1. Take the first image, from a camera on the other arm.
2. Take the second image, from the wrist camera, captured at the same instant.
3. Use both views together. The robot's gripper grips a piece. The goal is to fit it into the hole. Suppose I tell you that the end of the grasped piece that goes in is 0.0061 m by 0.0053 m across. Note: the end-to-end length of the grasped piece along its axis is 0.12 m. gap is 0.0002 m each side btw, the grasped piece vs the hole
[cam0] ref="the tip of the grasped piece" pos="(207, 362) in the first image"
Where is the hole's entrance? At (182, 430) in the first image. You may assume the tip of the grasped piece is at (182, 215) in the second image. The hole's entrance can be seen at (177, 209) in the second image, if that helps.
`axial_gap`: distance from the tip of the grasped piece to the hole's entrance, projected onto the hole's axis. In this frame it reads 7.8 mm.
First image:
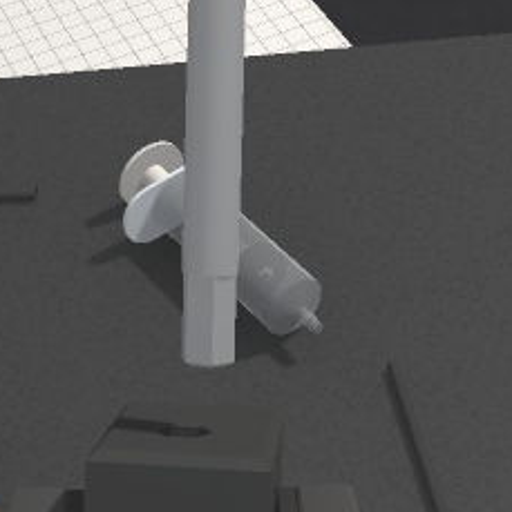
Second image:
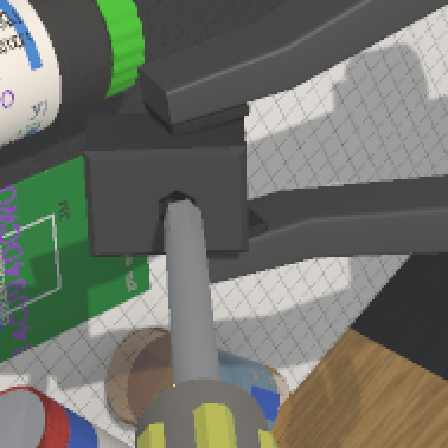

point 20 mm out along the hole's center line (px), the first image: (189, 248)
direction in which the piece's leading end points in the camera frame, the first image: [-0.03, 1.00, 0.06]
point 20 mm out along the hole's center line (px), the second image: (176, 264)
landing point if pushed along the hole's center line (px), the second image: (182, 195)
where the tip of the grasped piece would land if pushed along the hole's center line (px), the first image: (205, 433)
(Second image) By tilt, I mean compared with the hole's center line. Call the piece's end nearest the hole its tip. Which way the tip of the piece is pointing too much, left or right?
It points too much to the left.
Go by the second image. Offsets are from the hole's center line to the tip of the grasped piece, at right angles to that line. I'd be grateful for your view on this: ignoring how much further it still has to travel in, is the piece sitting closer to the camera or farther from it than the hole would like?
closer
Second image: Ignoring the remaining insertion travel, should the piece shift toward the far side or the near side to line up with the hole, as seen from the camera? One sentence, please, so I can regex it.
It should shift toward the far side.
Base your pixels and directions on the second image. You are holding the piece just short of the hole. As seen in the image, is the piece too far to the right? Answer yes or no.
Yes
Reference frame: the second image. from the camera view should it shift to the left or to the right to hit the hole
to the left
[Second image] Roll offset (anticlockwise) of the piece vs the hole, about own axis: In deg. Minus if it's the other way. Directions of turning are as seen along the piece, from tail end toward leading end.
-16
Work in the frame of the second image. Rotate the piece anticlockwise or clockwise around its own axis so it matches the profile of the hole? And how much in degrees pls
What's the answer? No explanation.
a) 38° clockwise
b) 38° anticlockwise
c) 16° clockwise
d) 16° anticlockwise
d
